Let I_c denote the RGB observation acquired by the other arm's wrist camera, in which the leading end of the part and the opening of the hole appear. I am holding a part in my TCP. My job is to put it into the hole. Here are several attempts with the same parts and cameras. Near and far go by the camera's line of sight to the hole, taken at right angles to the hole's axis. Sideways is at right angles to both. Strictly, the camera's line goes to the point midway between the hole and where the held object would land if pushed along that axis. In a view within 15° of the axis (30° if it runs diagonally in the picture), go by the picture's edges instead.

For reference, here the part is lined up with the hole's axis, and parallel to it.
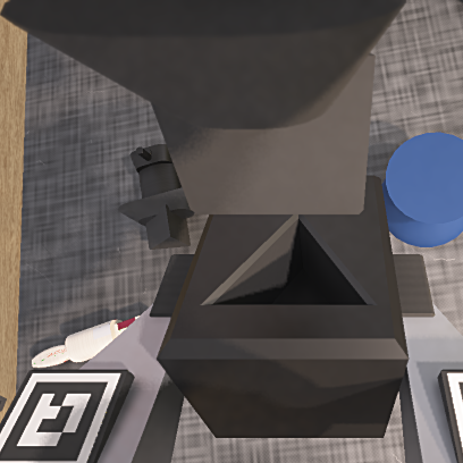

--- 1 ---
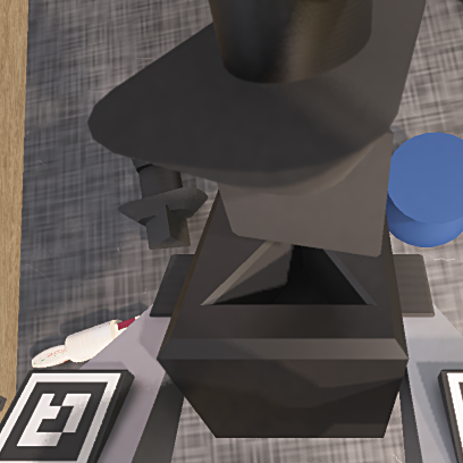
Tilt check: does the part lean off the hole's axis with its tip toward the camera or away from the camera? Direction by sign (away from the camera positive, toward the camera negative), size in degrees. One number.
1.0
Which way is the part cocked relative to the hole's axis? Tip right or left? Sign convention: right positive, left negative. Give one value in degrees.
1.4
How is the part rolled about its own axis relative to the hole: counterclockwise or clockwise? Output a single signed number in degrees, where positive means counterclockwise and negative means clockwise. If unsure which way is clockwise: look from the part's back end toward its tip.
-13.4
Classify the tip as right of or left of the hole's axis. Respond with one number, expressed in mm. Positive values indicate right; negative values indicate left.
5.0

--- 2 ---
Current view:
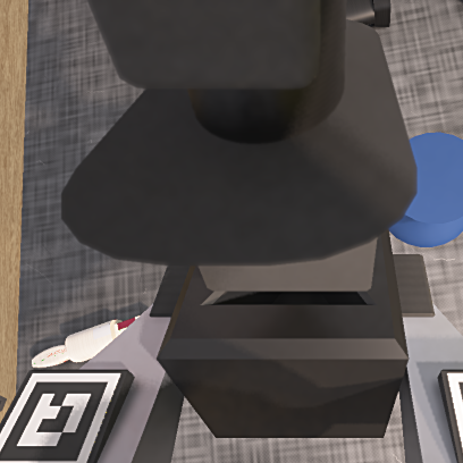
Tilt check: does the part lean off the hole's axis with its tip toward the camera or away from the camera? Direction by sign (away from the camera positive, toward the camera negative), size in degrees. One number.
0.0
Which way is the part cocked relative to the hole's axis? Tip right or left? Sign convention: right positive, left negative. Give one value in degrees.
0.0
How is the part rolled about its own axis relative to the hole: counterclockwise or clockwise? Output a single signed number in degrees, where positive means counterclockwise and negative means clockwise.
0.0
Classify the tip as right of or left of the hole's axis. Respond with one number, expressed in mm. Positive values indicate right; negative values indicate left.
0.3

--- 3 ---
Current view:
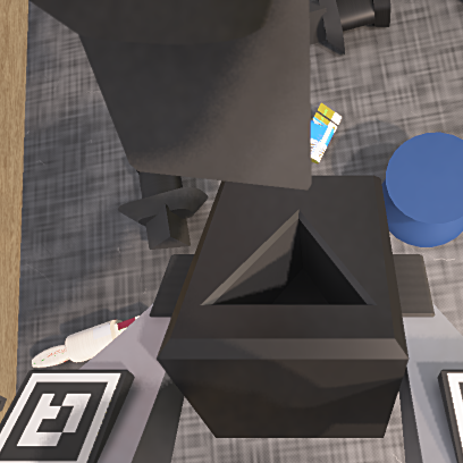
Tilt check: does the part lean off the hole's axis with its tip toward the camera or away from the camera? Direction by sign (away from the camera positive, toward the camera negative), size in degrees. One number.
-3.3
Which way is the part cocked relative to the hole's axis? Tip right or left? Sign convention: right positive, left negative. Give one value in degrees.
-2.6
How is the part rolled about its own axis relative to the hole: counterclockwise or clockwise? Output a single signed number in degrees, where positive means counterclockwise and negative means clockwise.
-8.8
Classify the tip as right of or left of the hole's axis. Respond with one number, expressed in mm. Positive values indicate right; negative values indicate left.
-5.7

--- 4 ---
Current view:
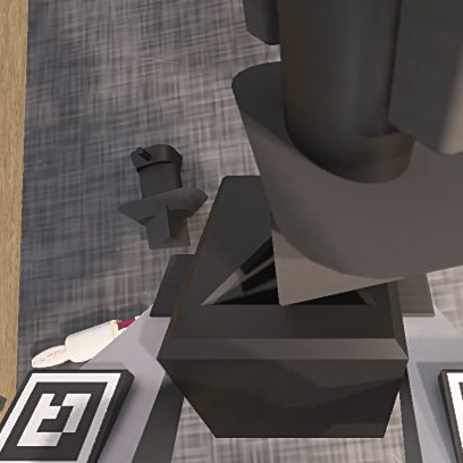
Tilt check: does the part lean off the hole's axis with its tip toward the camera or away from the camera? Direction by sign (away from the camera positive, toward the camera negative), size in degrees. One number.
0.3
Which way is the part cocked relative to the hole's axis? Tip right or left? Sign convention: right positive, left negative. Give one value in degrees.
-2.7
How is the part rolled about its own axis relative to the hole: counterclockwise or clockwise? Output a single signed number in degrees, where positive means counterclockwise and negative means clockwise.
17.9
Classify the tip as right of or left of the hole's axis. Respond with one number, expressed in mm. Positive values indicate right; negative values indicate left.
8.1

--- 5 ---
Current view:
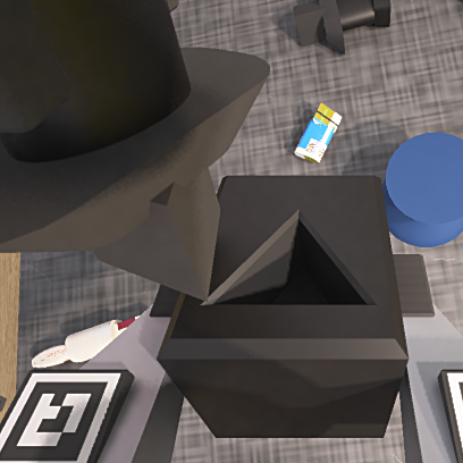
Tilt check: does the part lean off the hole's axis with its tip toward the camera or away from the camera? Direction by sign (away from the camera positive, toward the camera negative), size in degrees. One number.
0.0
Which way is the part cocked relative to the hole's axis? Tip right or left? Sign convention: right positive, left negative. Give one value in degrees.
0.0
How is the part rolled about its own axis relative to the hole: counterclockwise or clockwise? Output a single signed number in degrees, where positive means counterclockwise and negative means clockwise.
-23.1
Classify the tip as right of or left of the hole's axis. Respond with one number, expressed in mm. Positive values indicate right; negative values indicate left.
-19.9

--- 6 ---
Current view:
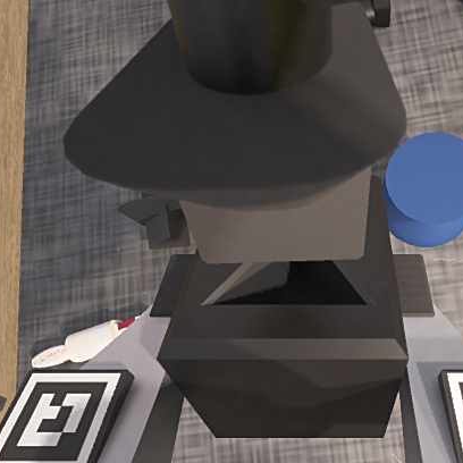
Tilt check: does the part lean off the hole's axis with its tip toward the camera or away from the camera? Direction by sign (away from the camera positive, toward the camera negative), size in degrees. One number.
0.0
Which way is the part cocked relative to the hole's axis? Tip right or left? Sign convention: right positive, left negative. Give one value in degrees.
0.0
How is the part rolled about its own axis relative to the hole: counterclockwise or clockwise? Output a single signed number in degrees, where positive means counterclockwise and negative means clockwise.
2.6
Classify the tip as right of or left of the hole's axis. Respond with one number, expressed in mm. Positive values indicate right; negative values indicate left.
-0.3

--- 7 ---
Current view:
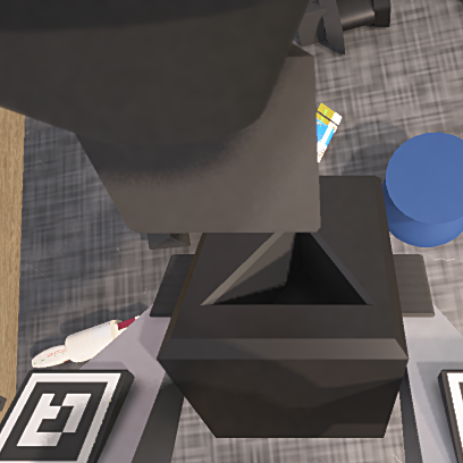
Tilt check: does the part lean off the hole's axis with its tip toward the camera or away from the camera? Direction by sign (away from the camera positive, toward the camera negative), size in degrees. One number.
0.0
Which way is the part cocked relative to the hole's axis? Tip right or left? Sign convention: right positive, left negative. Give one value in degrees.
0.0
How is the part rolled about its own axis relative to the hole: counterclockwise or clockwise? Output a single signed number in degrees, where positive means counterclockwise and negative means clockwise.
0.6
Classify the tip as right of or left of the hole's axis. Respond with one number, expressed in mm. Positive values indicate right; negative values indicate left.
-7.1
